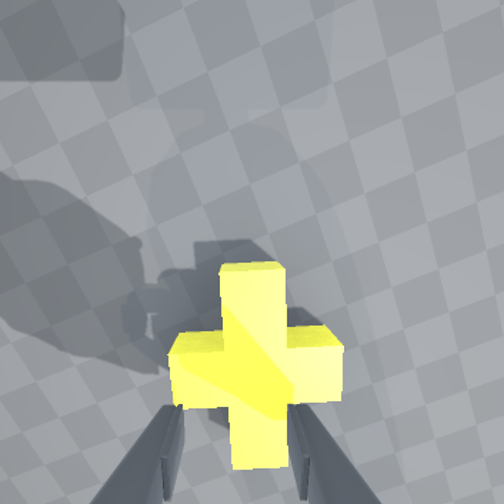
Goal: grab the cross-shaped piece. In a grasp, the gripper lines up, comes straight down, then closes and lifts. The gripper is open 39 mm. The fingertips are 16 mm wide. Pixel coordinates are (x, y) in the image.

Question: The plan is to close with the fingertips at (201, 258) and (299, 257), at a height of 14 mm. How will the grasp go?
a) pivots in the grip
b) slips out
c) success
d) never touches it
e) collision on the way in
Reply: c
